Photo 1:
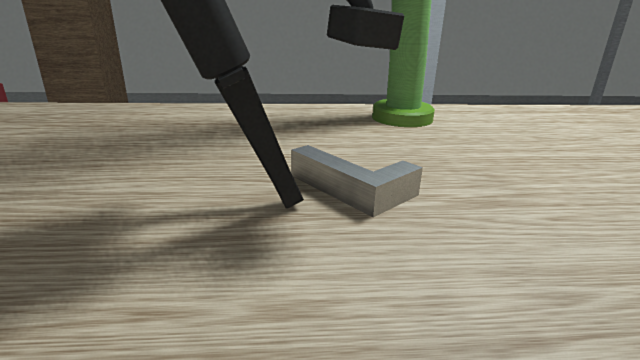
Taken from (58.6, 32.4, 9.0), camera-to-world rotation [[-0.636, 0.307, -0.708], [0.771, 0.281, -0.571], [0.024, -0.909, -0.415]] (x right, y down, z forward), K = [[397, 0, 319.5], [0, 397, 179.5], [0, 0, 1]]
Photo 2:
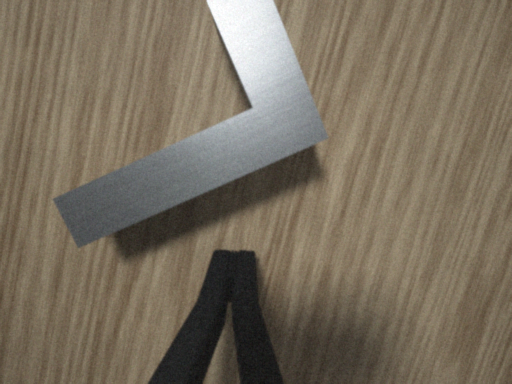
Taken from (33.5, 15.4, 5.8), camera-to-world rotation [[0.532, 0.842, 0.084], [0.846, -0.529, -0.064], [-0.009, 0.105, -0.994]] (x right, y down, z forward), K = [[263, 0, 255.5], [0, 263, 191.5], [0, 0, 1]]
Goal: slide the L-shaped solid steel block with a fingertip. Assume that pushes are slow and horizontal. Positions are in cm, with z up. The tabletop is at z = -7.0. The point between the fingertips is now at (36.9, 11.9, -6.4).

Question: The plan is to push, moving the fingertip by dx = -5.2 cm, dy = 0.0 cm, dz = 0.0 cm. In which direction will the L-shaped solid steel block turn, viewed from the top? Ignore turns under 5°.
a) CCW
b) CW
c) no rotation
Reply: b

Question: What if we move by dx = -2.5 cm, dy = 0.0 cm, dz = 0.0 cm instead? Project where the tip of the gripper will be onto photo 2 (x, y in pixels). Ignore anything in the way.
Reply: (206, 220)

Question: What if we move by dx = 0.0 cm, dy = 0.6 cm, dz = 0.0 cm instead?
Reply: (246, 256)
